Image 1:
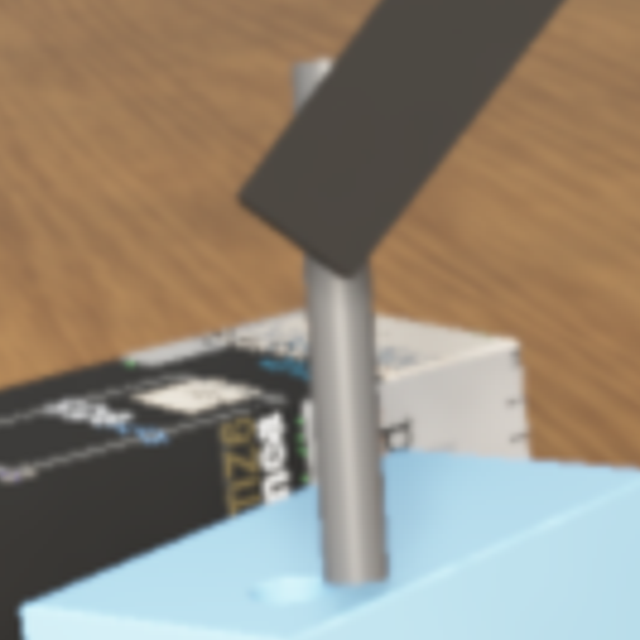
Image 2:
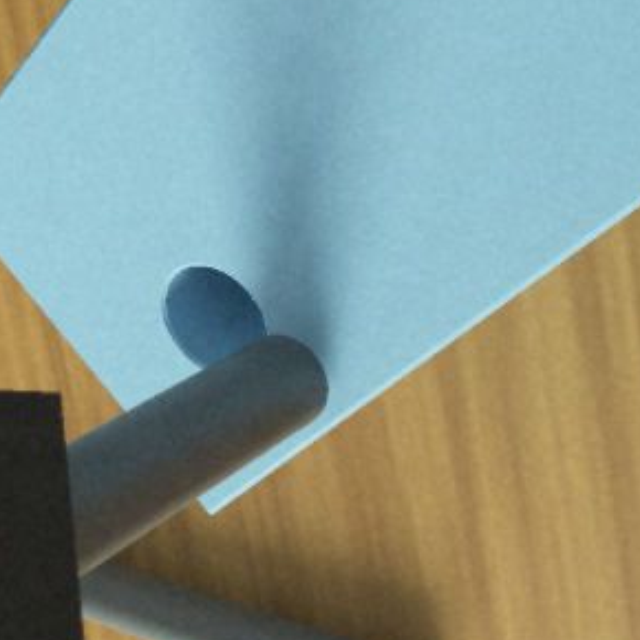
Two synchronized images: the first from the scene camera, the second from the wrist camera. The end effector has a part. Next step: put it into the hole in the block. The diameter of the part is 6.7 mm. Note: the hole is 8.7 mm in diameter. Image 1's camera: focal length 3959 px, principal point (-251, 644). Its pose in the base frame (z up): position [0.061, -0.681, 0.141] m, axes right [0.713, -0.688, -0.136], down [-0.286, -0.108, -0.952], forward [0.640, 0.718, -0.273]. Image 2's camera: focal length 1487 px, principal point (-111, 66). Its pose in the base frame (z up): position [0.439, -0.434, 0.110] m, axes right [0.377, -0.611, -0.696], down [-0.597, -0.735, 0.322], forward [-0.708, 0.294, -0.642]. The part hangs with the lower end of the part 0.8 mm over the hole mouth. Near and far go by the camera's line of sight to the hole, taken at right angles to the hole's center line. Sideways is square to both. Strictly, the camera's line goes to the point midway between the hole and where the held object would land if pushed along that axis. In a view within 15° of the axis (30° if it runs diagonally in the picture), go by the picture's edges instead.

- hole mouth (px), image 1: (292, 589)
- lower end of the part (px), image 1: (356, 581)
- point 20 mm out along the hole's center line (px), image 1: (273, 398)
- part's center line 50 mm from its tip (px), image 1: (326, 81)
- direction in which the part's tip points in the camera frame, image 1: [0.07, 0.99, 0.08]
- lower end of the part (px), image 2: (284, 380)
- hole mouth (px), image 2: (212, 321)
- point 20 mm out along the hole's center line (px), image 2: (42, 453)
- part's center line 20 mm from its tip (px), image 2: (127, 475)
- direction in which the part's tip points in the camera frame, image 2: [0.67, -0.14, 0.73]
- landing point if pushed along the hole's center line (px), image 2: (290, 375)
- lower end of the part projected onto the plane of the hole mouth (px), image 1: (357, 589)
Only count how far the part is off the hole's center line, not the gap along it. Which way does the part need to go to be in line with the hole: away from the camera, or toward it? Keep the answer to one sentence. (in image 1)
It needs to go away from the camera.
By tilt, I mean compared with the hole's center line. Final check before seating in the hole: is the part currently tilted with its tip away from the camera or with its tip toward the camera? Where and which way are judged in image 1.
It is tilted with its tip 12° toward the camera.
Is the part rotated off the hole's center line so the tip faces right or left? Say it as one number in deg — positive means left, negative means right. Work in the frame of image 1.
2
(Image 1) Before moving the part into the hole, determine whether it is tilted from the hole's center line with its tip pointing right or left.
left
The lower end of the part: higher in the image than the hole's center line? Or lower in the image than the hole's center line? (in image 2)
lower
